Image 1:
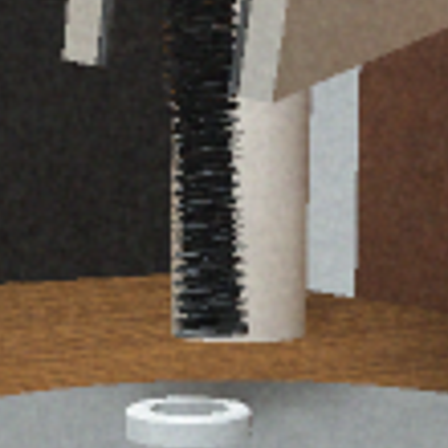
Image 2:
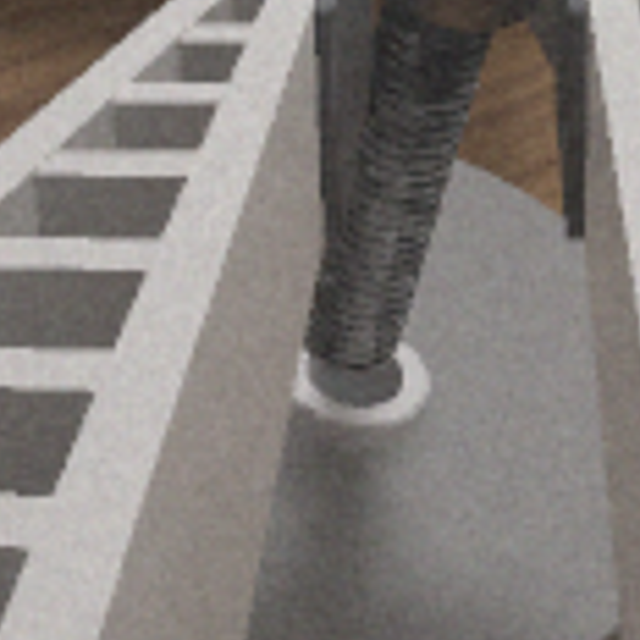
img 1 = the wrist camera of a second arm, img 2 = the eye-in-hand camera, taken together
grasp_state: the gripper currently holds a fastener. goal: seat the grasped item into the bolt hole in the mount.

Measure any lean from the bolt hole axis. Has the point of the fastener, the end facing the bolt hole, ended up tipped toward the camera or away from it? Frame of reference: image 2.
Away from it
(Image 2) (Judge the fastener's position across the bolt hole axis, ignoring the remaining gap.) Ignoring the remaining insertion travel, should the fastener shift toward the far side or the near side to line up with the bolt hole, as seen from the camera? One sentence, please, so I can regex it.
It should shift toward the far side.
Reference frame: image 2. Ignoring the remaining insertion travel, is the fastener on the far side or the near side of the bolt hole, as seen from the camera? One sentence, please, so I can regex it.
It is on the near side.
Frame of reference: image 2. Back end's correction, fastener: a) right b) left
b
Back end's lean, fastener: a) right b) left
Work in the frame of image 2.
a
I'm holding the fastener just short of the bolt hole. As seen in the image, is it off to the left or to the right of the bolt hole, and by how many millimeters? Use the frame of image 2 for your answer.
To the left, 1.3 mm
